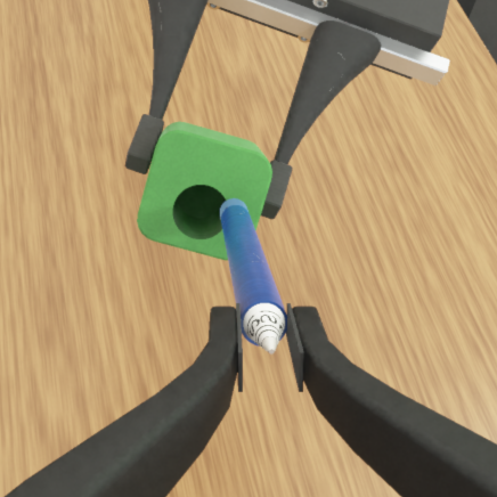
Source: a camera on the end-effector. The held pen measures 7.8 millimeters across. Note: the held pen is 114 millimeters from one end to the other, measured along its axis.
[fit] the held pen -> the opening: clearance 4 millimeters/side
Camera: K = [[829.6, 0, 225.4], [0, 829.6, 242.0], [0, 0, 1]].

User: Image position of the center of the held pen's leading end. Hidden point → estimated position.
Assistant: (233, 211)
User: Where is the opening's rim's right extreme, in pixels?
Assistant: (228, 212)
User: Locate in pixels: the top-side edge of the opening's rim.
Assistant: (200, 184)
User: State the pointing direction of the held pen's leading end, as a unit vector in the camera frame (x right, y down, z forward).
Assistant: [-0.04, -0.21, 0.98]
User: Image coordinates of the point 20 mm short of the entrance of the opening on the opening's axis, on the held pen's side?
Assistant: (201, 225)
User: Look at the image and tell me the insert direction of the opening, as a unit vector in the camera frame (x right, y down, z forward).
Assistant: [-0.04, -0.21, 0.98]
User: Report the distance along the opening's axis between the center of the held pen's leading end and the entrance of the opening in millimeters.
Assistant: Hard to tell when looking along the axis: about 0 to 18 mm. A side view would settle it.
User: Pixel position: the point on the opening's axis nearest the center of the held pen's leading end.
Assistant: (200, 213)
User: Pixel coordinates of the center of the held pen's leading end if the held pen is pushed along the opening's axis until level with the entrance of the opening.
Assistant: (233, 210)
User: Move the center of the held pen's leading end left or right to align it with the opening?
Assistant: left
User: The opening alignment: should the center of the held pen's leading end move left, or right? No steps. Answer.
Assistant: left
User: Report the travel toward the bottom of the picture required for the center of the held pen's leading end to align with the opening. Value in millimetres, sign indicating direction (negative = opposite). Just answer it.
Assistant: 0.5
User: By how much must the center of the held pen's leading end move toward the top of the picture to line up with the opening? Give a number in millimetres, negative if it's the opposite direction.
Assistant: -0.5
